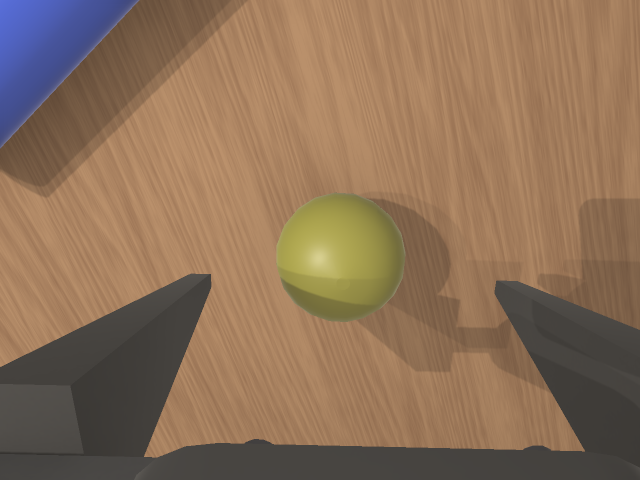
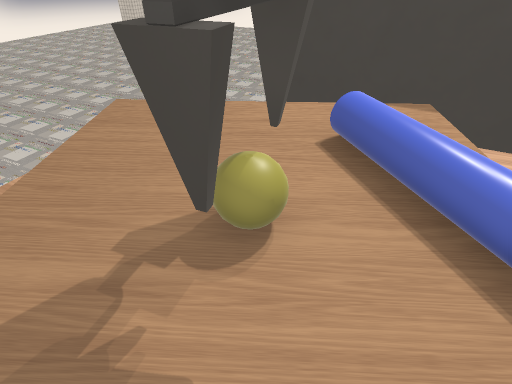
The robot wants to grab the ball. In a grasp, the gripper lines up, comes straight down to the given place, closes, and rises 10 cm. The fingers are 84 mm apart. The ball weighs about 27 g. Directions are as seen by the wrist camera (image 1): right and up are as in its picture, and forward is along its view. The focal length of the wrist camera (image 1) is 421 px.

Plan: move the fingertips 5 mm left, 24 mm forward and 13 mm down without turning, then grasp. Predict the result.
It slips out as the fingers close.
